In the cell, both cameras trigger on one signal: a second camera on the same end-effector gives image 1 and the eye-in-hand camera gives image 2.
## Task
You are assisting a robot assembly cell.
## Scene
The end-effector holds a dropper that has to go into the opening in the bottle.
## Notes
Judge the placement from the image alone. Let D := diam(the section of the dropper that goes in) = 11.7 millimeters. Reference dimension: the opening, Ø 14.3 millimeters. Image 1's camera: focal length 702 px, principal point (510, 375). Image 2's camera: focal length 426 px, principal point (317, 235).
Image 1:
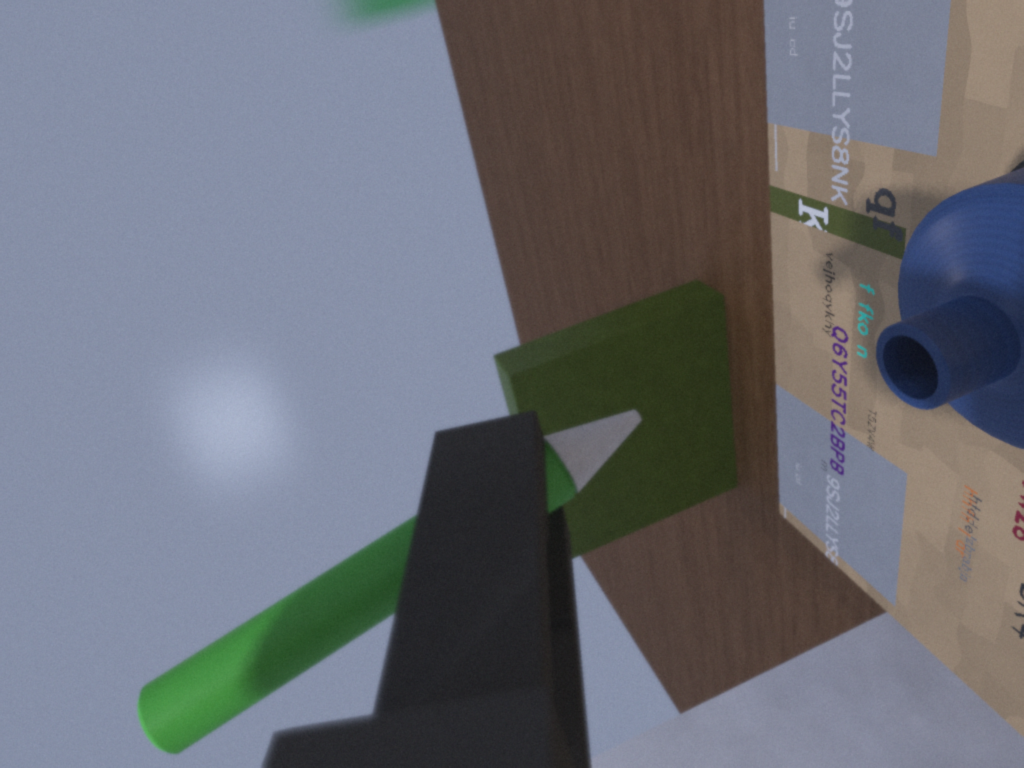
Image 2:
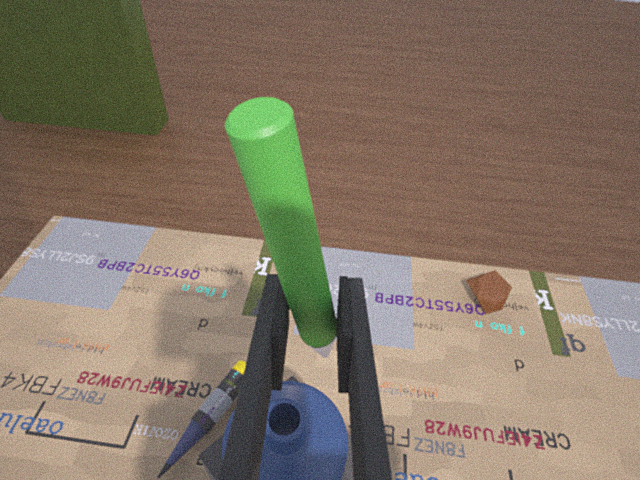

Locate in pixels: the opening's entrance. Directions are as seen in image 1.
(909, 367)

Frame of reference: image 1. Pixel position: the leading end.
(637, 415)

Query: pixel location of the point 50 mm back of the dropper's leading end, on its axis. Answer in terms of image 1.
(397, 568)

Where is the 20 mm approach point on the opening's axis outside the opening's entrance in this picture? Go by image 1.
(829, 401)

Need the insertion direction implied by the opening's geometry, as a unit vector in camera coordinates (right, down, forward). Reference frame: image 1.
[0.92, -0.35, 0.18]

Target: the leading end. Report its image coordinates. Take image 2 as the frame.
(325, 354)

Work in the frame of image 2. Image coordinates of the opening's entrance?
(284, 418)

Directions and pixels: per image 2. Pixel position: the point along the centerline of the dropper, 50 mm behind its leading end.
(300, 266)

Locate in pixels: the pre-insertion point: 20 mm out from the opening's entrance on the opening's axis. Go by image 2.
(283, 399)

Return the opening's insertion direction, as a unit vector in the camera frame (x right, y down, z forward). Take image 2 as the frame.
[-0.03, 0.70, 0.71]

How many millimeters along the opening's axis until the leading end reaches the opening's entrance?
62 mm

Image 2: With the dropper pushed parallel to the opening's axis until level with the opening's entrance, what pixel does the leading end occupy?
(319, 425)

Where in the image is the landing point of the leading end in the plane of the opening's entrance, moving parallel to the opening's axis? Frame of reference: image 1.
(917, 301)

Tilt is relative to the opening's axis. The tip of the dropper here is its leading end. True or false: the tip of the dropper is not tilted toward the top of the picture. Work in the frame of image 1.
False

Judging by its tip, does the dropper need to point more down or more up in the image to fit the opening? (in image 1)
down

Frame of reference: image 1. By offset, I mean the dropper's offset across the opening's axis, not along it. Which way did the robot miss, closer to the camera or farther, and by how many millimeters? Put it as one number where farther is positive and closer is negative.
-11 mm

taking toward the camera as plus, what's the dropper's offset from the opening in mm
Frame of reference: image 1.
+11 mm

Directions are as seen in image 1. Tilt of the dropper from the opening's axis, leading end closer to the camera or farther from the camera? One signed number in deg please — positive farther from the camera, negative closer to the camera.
-3

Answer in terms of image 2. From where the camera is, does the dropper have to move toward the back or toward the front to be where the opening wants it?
back

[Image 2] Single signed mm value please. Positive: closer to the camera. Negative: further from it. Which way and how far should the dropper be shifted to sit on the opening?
-3
